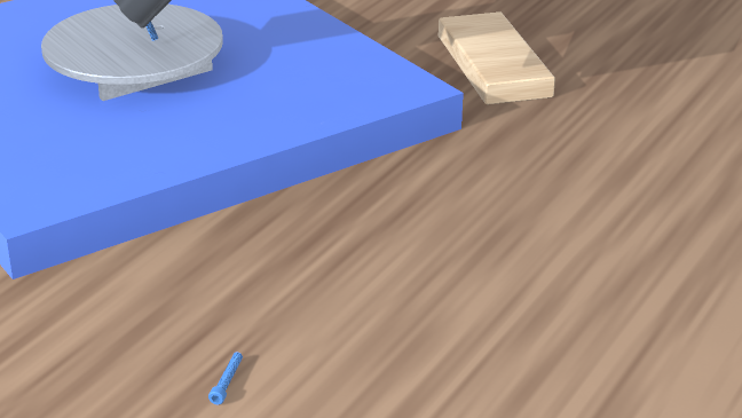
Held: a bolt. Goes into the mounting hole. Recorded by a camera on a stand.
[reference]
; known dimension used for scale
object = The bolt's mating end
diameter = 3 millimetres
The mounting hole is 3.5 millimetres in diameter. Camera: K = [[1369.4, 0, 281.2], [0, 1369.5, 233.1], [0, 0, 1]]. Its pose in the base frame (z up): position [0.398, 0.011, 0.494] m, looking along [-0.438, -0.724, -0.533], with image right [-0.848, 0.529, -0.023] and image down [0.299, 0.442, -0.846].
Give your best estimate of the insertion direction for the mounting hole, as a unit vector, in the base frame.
[0.00, 0.00, -1.00]
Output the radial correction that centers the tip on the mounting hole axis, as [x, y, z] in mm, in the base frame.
[-9.2, -14.6, 0.0]
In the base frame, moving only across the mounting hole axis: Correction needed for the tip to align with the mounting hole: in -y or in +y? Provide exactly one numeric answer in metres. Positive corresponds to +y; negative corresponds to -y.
-0.015
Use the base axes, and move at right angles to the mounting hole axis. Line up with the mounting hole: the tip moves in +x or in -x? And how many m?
0.009 m -x
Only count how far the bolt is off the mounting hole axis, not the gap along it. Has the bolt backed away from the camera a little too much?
No
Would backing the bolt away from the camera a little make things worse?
No
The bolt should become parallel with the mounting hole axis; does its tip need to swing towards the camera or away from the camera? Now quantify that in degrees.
Unclear from this view: somewhere between 16.0° towards and 22.0° away. I'd look again from closer, or from another side.
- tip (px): (155, 39)
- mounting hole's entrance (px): (159, 27)
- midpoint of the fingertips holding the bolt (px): (137, 5)
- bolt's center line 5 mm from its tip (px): (150, 27)
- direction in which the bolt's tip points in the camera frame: [0.37, 0.85, 0.38]
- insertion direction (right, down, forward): [0.02, 0.85, 0.53]
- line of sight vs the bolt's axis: 77.3°
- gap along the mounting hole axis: 0.003 m
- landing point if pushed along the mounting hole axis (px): (155, 45)
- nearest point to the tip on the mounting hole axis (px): (159, 21)
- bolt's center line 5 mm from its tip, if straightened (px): (154, 27)
